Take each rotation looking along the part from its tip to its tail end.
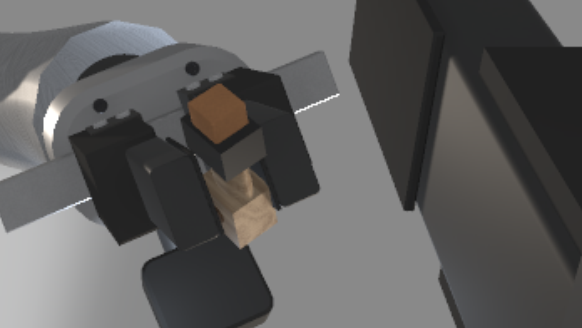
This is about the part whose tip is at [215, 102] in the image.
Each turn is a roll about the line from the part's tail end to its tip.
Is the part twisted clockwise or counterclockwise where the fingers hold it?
Counterclockwise
